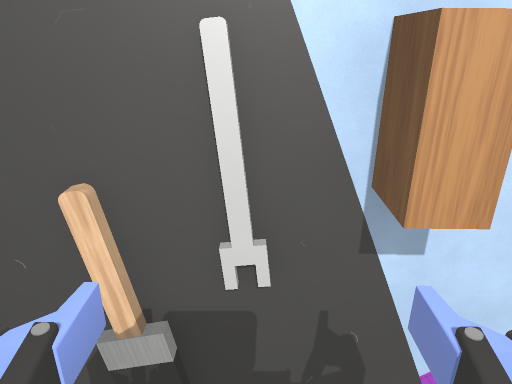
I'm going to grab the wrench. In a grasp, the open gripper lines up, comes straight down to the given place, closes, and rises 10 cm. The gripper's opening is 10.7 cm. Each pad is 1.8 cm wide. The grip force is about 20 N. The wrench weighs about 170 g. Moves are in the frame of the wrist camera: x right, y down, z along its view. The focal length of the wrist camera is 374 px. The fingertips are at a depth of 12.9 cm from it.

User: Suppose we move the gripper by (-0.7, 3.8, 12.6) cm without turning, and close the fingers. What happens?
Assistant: The fingers miss it, and close on air.

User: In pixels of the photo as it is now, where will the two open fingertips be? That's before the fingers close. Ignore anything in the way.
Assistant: (167, 304) and (323, 305)

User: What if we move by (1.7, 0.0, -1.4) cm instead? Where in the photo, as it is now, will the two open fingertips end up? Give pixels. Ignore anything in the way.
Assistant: (139, 318) and (486, 322)

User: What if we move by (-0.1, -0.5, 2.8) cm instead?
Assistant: (128, 273) and (382, 275)

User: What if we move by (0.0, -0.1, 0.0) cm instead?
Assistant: (102, 301) and (411, 304)

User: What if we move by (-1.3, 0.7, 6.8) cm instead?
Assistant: (129, 279) and (332, 281)
